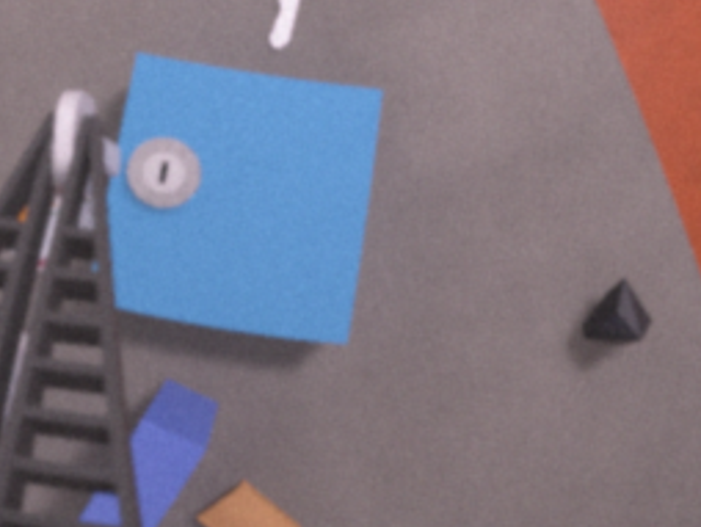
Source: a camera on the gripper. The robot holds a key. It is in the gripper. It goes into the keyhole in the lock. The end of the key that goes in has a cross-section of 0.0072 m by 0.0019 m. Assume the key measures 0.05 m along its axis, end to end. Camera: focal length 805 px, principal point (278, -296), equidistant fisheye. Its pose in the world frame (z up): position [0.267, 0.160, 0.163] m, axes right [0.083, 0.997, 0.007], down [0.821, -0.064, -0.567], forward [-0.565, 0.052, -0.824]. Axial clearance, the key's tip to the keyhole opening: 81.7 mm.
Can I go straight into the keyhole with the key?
No. Turn the key 9° clockwise, as seen from its back end. Then push it straight in.
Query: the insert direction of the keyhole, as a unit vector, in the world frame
[0.00, 0.00, -1.00]
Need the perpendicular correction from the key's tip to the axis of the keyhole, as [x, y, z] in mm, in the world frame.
[0.1, 0.0, 0.0]
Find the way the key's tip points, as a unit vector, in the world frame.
[0.03, -0.01, -1.00]
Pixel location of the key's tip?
(116, 162)
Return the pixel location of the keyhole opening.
(163, 172)
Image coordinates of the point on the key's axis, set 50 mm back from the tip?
(63, 141)
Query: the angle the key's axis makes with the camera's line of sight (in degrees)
10°
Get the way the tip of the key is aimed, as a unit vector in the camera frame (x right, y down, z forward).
[-0.02, 0.59, 0.81]
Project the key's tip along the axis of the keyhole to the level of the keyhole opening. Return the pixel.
(163, 172)
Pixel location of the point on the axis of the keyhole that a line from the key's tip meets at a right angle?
(116, 162)
